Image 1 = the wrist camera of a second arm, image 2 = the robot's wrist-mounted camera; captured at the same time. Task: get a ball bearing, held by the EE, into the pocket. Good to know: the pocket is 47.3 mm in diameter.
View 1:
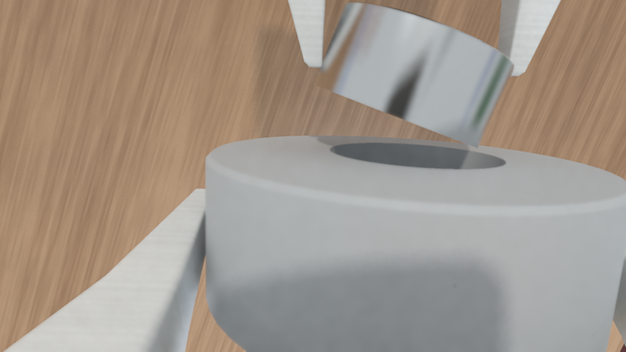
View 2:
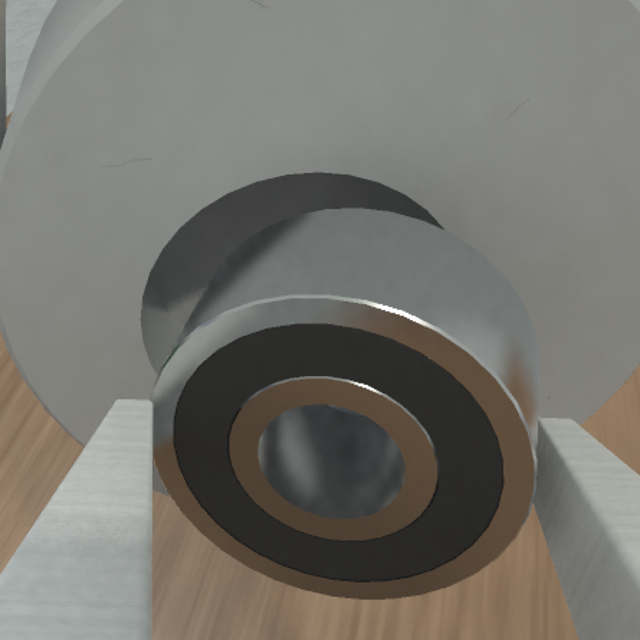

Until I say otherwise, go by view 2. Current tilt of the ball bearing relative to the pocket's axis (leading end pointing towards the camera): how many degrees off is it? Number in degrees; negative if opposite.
-7
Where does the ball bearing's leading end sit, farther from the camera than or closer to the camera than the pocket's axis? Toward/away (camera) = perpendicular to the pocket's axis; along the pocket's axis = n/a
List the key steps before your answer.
View 2: leading end at [357, 363], pocket at [302, 320]
View 1: leading end at [394, 115], pocket at [414, 153]
Let g be the gap along the axis, d the offset away from view 2's camera, and s the offset to the right in view 2
s ≈ 6.3 mm
In view 2 it looks 7.3 mm out along the axis: 0.58 g + 0.81 d - 0.03 s = 7.3
In view 1 it looks 10.0 mm out along the axis: 0.99 g + 0.11 d - 0.07 s = 10.0
Solving: g = 10.3 mm, d = 1.8 mm
So: Farther
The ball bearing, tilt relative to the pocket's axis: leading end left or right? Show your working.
Leading end at [357, 363]
20 mm back along its center line: [332, 455]
If it were straight, that would be at [384, 464]
The difference has a component of 48.8 px left
At about 8.35 px/mm, that's 48.8 / 8.35 = 5.8 mm
Its tail end leans asin(5.8 / 20) = 17° that way, so its leading end points right
So: Right
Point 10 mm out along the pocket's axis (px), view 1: [417, 117]
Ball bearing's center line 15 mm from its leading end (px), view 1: [416, 62]
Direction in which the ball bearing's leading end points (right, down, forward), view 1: [-0.36, 0.92, 0.19]
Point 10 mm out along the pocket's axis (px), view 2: [310, 361]
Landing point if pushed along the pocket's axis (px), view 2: [346, 320]
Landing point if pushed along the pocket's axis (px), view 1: [391, 152]
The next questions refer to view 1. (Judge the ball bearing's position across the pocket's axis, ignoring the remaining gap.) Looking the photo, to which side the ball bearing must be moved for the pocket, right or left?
Right
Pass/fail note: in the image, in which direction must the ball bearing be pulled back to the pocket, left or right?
Right
